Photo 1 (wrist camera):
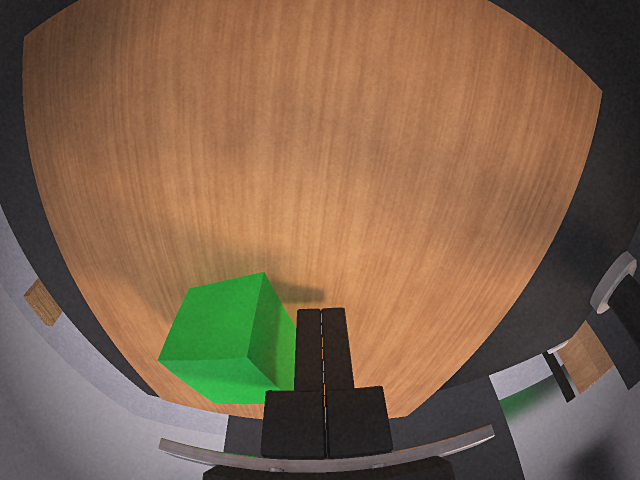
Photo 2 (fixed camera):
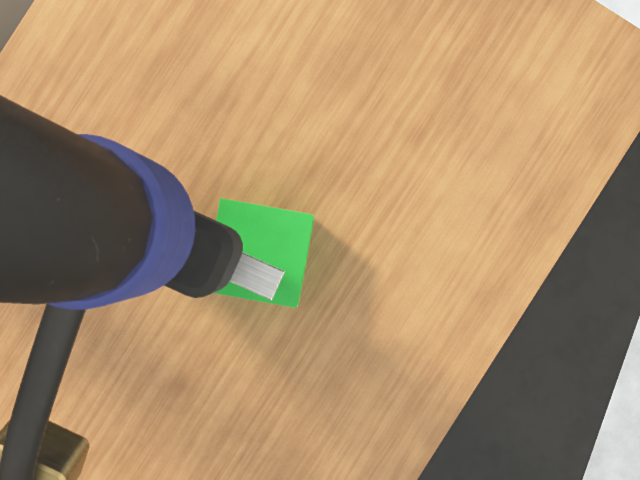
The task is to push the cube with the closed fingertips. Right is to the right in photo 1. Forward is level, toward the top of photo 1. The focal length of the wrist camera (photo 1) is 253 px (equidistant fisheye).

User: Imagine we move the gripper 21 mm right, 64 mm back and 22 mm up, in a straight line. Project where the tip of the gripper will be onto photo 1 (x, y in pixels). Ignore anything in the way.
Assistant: [351, 392]

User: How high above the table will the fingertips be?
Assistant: 32 mm

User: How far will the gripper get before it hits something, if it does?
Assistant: All the way

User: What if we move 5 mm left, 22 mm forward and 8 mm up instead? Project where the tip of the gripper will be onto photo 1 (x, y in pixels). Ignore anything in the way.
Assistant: [311, 296]

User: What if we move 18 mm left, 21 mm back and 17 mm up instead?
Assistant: [290, 358]

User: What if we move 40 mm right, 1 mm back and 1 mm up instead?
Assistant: [392, 312]

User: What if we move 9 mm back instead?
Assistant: [321, 322]

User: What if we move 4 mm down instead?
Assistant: [320, 306]
